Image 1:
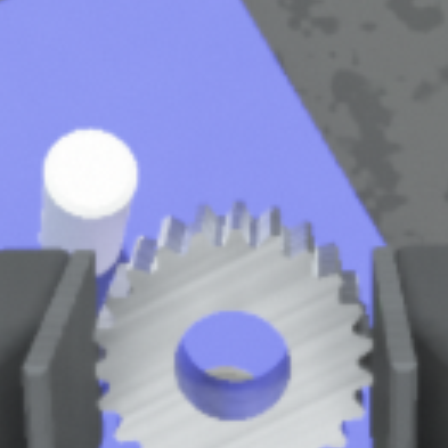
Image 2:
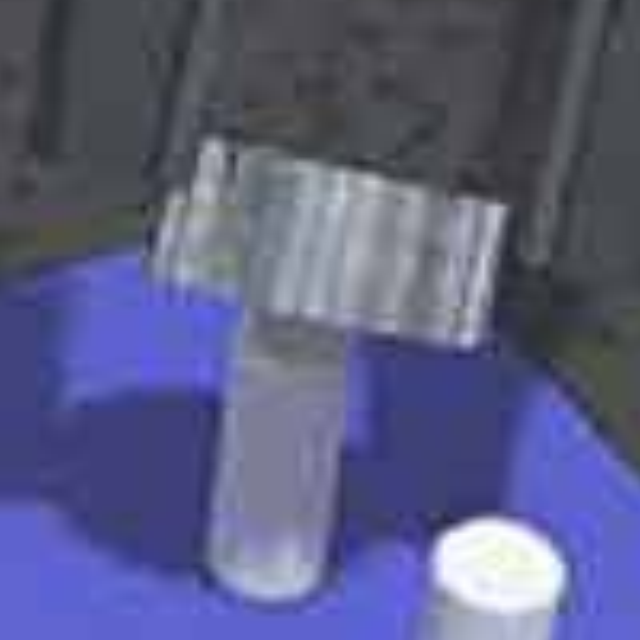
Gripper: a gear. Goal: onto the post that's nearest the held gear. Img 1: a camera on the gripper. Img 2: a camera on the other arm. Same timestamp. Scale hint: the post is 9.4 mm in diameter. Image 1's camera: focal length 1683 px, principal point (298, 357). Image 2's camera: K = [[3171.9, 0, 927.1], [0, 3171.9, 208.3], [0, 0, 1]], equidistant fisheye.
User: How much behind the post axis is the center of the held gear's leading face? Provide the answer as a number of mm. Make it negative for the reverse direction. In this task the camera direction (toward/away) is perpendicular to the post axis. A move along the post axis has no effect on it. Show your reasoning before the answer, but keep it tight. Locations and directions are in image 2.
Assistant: Image 2: bottom at (311, 308), post at (296, 333)
Image 1: bottom at (236, 329), post at (227, 409)
Let g be the gap along the axis, d the offset away from image 2's camera, and s the offset to the right in image 2
s ≈ 0.9 mm
In image 2 it looks 2.0 mm out along the axis: 0.79 g + 0.61 d = 2.0
In image 1 it looks 7.0 mm out along the axis: 0.24 g - 0.88 d - 0.41 s = 7.0
Solving: g = 7.4 mm, d = -6.3 mm
Final answer: -6.3

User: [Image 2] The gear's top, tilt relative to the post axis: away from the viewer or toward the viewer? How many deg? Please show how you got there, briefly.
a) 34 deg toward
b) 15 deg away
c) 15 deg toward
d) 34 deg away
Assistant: If it were straight, the gear would be seen about 53° from end-on
It's seen about 87° from end-on
Its top leans 87 - 53 = 34° away from the viewer, so its bottom points toward the viewer
Final answer: d
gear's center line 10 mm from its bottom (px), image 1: (232, 364)
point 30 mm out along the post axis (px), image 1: (273, 337)
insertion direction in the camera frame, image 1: [-0.17, 0.23, 0.96]
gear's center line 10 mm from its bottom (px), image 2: (340, 177)
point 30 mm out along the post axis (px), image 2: (343, 6)
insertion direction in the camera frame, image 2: [-0.23, 0.81, 0.54]
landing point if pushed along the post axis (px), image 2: (300, 385)
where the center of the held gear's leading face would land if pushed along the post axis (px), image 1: (226, 347)
